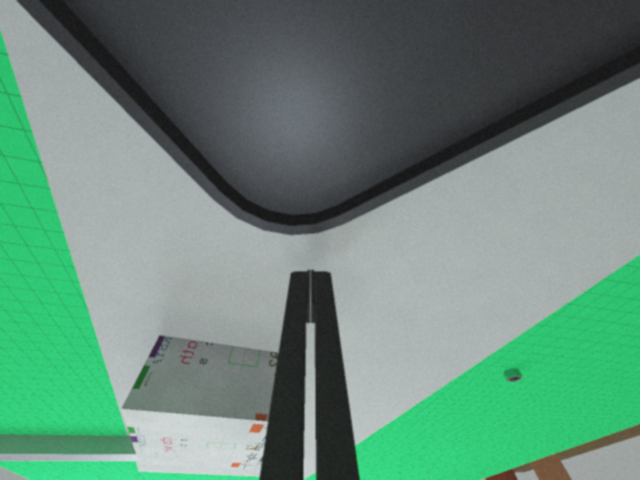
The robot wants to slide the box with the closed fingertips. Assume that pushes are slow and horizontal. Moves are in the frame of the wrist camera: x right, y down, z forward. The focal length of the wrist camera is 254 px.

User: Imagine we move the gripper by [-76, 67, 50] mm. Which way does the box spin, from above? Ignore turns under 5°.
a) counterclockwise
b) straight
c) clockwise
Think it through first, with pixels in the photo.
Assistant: The push goes from [310, 279] to [193, 373].
In the photo, it goes mostly left.
The center of mass is at [212, 411]. Projected to the push's height, it's at [217, 393].
The push's line passes above the center of mass.
Pushing left, above the center of mass, turns it counterclockwise.
Answer: a

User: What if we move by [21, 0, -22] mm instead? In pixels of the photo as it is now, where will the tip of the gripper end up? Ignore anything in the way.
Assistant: [370, 288]

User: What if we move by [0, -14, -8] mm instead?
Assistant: [310, 246]

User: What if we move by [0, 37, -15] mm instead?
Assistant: [309, 384]

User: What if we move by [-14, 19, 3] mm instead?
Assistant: [280, 320]

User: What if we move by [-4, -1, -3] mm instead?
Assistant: [300, 278]
